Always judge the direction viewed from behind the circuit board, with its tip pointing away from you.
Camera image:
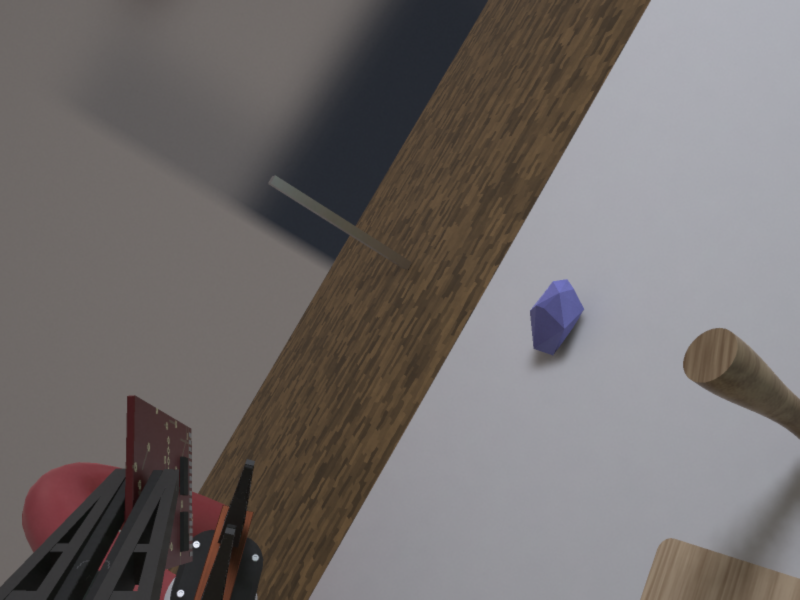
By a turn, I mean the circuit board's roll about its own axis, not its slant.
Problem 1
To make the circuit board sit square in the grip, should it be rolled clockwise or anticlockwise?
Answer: Clockwise
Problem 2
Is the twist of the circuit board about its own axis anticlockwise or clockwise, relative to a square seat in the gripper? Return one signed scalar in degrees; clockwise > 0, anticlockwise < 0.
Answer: -6
